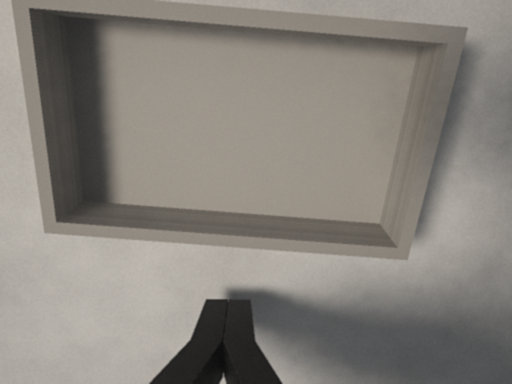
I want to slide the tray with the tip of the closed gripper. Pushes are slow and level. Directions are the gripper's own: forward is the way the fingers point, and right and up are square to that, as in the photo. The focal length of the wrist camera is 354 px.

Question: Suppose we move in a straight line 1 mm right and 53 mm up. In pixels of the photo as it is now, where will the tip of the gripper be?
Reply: (229, 179)

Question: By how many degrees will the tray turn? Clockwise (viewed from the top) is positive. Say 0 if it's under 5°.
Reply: 0

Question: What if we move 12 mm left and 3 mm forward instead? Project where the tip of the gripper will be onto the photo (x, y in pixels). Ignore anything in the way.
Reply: (197, 310)
